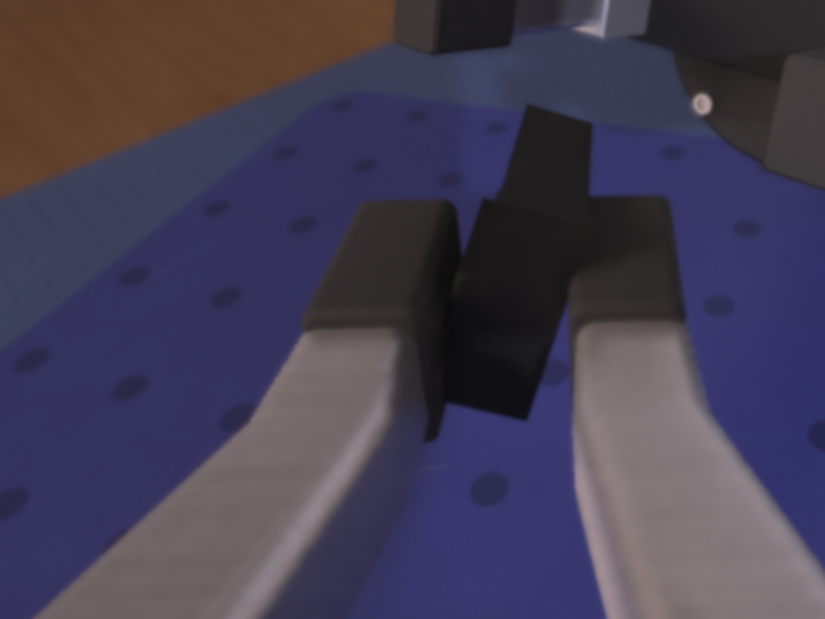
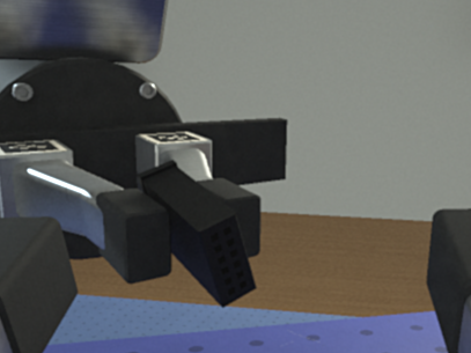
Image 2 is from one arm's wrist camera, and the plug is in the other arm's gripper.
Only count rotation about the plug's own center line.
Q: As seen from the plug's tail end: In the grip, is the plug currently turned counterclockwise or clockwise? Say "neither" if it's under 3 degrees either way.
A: Clockwise
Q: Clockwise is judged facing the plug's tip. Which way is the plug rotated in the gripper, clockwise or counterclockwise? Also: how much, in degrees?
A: 18.5 degrees counterclockwise
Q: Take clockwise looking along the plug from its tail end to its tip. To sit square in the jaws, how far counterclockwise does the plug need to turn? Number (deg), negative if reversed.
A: 18.5
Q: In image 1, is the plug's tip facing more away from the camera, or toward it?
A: Away
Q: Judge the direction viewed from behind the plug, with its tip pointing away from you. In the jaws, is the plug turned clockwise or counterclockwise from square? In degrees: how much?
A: 18.5 degrees clockwise
